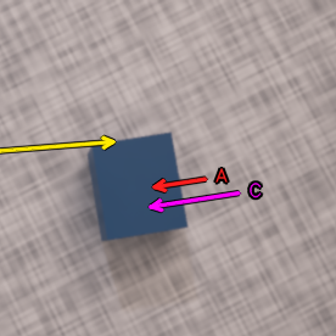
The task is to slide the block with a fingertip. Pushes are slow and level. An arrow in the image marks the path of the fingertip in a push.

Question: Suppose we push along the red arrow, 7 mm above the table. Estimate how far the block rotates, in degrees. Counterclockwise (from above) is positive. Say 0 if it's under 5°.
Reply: 0
